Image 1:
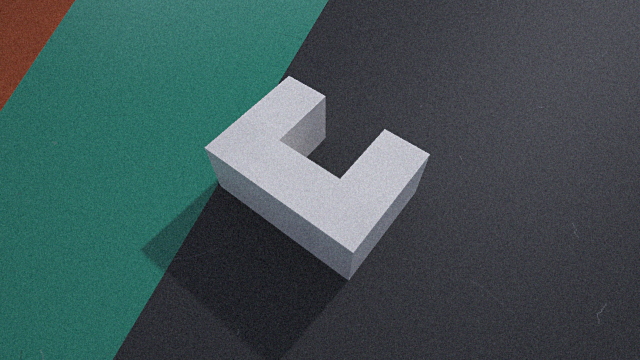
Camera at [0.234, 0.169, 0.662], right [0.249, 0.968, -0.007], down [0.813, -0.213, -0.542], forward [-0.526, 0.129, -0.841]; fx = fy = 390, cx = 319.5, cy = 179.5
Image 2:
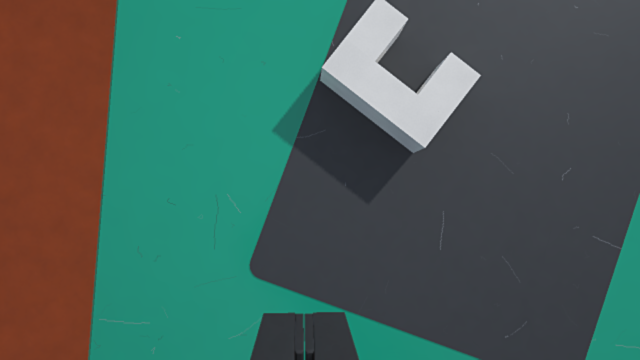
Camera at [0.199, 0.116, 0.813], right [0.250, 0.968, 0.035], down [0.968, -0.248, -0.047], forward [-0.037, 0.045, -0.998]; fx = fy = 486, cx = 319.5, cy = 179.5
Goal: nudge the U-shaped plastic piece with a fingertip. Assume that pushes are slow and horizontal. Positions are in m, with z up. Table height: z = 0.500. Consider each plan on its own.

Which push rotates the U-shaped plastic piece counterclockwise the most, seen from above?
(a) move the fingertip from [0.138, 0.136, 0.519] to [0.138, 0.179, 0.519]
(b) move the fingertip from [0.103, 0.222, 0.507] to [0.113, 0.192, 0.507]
(b)

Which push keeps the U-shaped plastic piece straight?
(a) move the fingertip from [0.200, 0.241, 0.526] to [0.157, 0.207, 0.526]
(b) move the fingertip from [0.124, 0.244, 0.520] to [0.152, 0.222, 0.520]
(a)

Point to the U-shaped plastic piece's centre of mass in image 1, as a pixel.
[311, 176]

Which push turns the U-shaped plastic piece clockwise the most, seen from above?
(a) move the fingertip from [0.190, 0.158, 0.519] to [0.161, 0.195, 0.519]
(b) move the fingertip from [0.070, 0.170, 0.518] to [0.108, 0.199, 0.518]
(b)

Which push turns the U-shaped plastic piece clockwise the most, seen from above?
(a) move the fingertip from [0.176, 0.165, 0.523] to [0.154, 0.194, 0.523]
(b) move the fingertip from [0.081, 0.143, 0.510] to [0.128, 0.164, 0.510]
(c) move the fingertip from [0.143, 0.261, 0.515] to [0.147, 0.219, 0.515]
(c)
